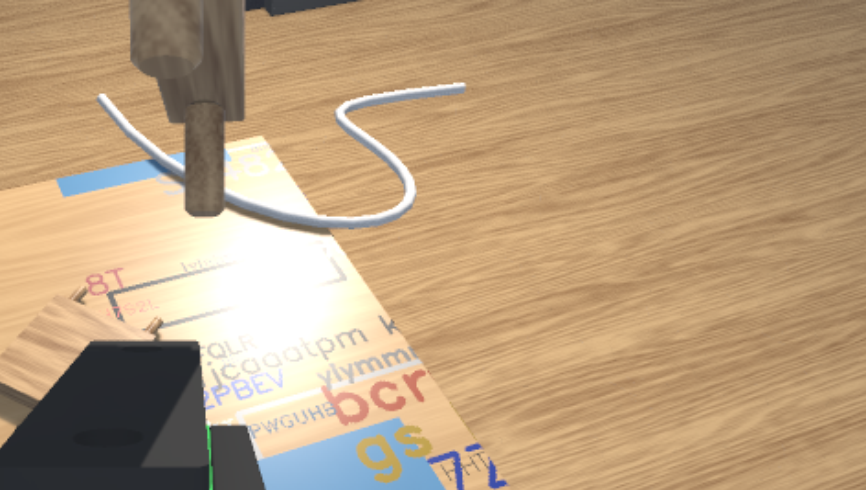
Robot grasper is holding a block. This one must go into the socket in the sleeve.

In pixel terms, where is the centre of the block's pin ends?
[191, 162]
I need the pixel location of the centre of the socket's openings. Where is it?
[129, 381]
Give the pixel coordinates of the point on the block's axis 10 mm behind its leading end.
[190, 58]
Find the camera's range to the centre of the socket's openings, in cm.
8.2 cm
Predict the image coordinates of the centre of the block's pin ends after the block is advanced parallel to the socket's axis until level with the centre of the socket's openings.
[191, 378]
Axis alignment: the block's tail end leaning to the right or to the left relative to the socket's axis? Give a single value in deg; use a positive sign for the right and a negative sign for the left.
0
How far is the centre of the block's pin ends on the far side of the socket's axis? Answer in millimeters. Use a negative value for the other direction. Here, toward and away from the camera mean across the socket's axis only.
1
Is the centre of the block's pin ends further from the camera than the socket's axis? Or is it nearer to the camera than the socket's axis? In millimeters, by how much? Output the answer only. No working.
1 mm further
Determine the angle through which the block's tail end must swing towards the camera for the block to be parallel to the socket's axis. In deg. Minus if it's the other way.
12
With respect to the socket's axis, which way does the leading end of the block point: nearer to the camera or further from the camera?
nearer
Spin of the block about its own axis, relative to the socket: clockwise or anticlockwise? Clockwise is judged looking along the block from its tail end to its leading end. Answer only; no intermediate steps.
clockwise
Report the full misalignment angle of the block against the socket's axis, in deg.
12
